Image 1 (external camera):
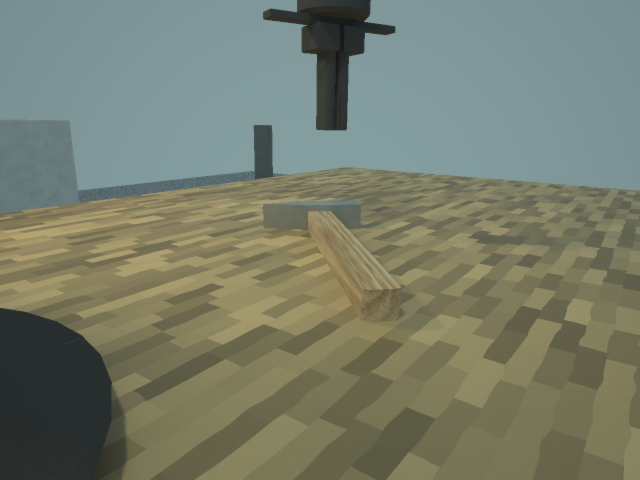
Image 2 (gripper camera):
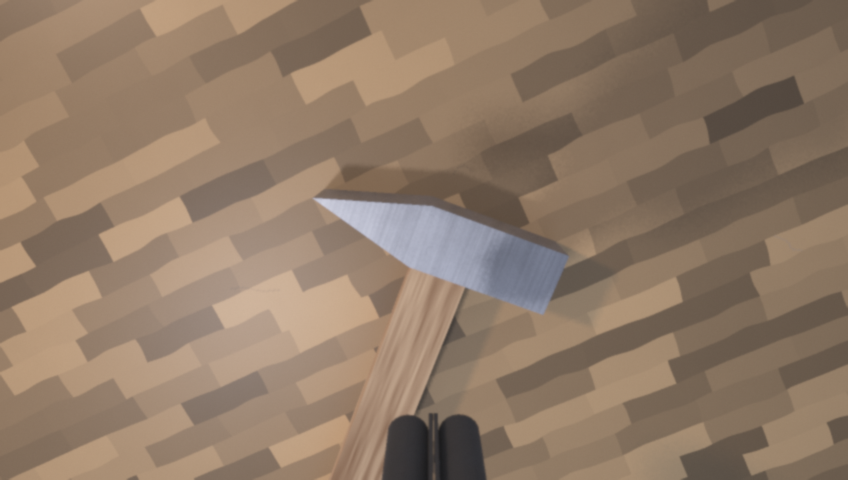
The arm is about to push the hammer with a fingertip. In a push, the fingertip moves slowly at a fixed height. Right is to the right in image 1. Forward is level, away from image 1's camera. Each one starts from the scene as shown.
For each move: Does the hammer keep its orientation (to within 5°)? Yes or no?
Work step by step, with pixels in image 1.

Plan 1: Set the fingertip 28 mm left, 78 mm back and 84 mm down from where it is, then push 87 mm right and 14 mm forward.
Center of mass: [322, 218]
Path: [296, 240] to [402, 237]
Looking along the push, its line passes 95 mm right of the center of mass.
Pushing on the right turns it counterclockwise.
Answer: No

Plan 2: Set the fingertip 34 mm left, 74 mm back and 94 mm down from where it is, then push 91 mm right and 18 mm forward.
Center of mass: [322, 218]
Path: [289, 251] to [398, 246]
Looking along the push, its line passes 88 mm right of the center of mass.
Pushing on the right turns it counterclockwise.
Answer: No

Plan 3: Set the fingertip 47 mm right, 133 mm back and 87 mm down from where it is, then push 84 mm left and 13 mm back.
Center of mass: [322, 218]
Path: [403, 266] to [278, 271]
Looking along the push, its line passes 161 mm left of the center of mass.
Pushing on the left turns it clockwise.
Answer: No
